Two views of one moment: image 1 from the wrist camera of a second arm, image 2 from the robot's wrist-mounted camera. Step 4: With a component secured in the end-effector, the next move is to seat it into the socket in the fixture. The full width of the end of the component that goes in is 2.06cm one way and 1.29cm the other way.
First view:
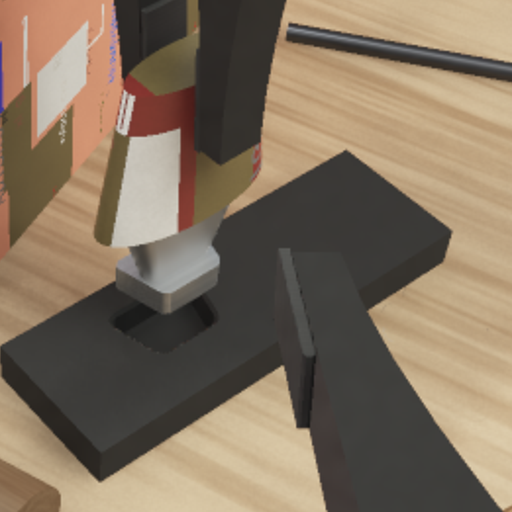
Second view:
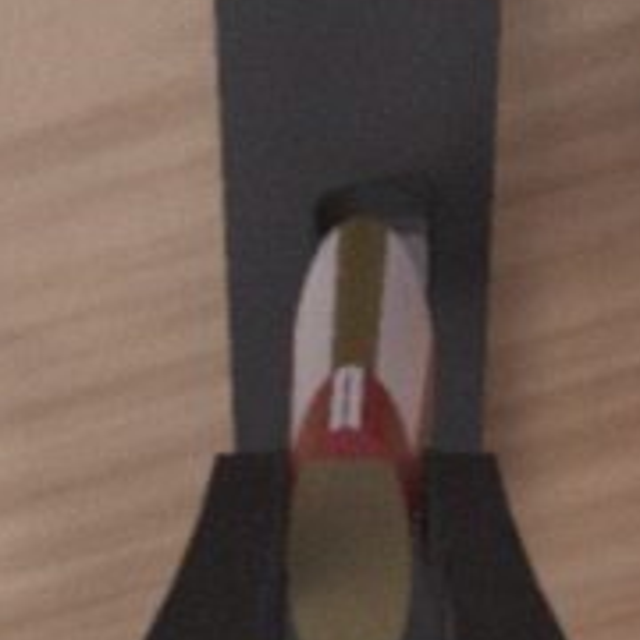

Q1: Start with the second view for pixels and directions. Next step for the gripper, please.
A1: It's lined up and straight, so slide it straight in.
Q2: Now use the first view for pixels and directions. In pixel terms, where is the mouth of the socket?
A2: (169, 315)
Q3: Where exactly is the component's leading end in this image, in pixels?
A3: (170, 294)
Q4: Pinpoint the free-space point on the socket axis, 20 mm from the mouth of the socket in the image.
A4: (175, 249)
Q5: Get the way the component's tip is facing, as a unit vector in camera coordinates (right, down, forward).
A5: [-0.03, 0.69, 0.73]
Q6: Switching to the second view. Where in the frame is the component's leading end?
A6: (372, 277)
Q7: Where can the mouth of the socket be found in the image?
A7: (374, 256)
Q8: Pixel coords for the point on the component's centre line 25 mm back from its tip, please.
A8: (364, 375)
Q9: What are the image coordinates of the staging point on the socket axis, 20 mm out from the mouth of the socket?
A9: (368, 328)
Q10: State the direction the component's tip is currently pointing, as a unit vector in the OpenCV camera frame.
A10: [0.04, -0.51, 0.86]
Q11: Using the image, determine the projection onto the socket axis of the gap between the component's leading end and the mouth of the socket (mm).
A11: 6.9 mm
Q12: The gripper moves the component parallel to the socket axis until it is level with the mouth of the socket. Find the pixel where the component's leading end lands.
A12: (374, 254)
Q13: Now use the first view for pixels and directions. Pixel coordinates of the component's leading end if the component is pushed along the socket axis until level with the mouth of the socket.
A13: (168, 316)
